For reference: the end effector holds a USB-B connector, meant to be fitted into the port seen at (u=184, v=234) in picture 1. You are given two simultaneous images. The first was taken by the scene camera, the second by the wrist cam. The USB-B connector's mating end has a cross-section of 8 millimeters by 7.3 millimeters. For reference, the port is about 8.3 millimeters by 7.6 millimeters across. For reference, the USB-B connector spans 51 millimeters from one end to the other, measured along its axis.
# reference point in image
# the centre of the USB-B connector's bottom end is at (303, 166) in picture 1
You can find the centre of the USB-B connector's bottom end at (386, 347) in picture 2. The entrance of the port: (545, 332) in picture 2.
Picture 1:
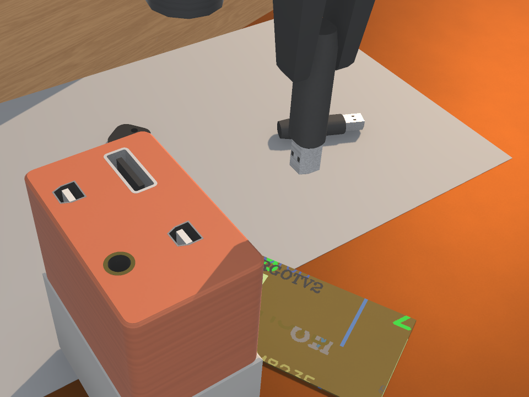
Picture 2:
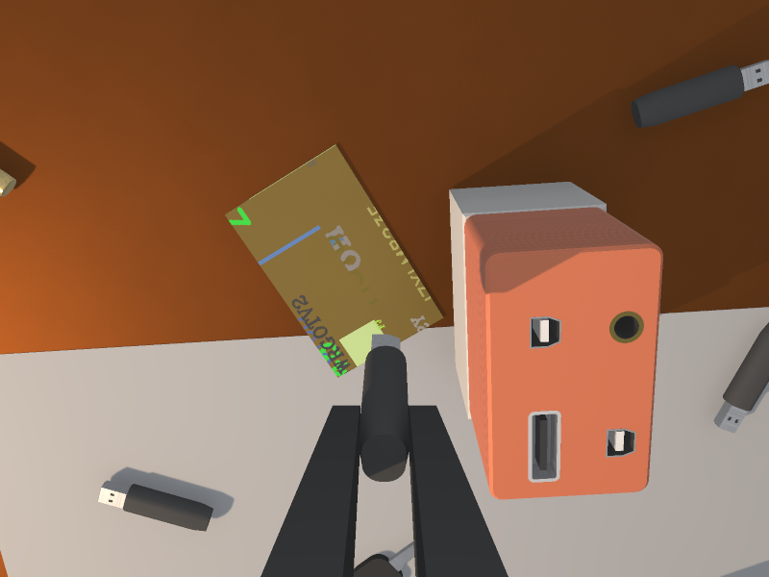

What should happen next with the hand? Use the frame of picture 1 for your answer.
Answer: Twist the USB-B connector 4° counterclockwise, as seen from its back end. Move the USB-B connector 36.9 mm left and 23.9 mm closer to the camera. Then slide it straight in.
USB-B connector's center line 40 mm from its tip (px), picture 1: (315, 59)
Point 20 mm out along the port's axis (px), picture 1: (182, 187)
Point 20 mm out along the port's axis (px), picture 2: (563, 362)
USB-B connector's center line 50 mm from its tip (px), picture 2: (383, 455)
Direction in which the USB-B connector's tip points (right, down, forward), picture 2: [0.01, -0.33, 0.94]
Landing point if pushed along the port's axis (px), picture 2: (386, 334)
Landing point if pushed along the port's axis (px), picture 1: (300, 188)
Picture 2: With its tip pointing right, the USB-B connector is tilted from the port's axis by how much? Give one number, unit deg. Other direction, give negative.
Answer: 1
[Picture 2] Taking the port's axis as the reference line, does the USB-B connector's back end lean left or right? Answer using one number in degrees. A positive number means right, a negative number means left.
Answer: -1
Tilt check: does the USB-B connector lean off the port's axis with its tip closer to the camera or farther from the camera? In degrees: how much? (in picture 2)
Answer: Closer, 1°
